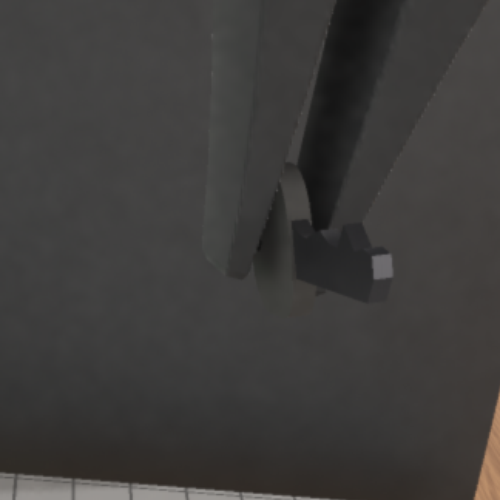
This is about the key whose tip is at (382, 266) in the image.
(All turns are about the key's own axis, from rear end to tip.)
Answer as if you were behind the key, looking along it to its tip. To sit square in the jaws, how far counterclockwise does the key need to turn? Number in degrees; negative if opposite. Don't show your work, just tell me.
20
